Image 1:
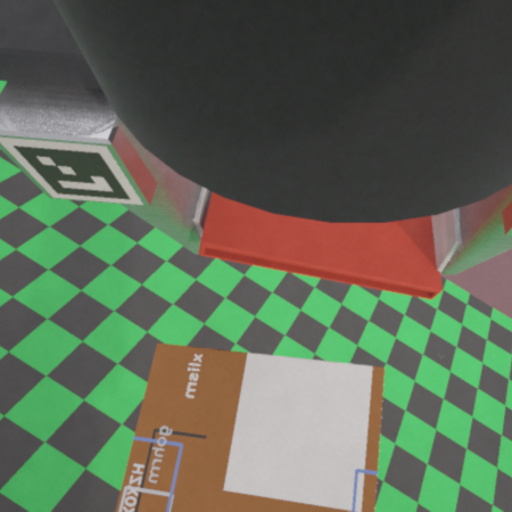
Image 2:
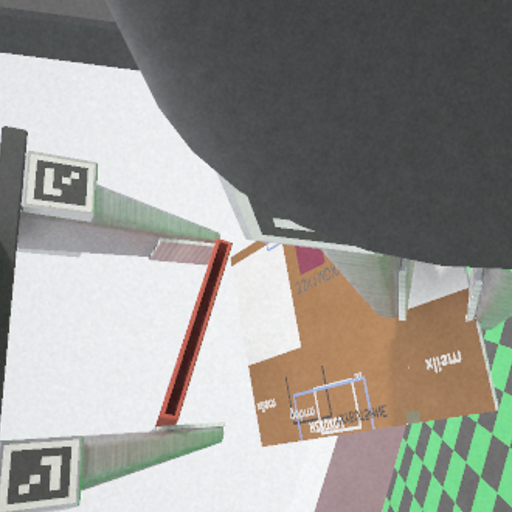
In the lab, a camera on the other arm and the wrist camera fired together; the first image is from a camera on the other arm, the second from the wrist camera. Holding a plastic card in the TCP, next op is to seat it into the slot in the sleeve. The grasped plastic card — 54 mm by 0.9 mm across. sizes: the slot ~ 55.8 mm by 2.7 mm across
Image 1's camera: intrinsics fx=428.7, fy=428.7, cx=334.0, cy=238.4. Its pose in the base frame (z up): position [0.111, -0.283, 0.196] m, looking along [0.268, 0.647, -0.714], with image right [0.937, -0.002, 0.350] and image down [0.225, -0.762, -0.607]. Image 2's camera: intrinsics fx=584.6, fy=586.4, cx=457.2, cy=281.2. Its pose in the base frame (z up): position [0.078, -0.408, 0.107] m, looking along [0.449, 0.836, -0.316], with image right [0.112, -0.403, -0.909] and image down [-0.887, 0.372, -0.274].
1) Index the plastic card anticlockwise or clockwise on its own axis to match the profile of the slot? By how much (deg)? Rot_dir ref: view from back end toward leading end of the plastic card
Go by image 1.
Clockwise, 25 deg
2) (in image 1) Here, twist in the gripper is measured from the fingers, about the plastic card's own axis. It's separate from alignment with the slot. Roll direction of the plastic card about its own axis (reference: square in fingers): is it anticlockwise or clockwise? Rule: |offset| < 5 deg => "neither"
Anticlockwise
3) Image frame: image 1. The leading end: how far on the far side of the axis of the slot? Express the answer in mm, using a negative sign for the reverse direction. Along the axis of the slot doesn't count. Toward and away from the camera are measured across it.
11.2
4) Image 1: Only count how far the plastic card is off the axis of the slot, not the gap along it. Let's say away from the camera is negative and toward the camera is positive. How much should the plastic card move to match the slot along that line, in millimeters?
+11.2 mm
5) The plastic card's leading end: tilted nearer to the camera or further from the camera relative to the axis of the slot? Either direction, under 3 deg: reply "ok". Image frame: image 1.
Nearer
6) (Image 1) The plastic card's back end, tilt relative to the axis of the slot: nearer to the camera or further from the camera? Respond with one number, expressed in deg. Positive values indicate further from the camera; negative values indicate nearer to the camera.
16
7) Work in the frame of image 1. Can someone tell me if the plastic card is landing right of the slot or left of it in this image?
It's landing left of it.
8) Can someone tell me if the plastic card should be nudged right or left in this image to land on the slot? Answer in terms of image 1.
It should be nudged right.
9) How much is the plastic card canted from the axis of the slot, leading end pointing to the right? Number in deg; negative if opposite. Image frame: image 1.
4
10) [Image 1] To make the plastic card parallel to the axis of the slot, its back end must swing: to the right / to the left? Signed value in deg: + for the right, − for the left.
4
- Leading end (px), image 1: x=266, y=354
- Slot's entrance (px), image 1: x=327, y=274
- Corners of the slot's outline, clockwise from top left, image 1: x=205, y=247, x=436, y=293, x=430, y=297, x=204, y=254
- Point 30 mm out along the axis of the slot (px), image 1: x=323, y=409
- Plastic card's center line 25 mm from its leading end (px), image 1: x=247, y=476
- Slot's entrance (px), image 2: x=198, y=322
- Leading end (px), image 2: x=246, y=350
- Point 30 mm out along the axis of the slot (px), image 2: x=212, y=287
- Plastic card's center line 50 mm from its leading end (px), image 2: x=351, y=309
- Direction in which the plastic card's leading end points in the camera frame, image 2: [-0.71, 0.26, 0.66]
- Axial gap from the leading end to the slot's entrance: 15.6 mm
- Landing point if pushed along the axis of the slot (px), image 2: x=237, y=363
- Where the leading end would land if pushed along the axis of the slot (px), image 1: x=273, y=294
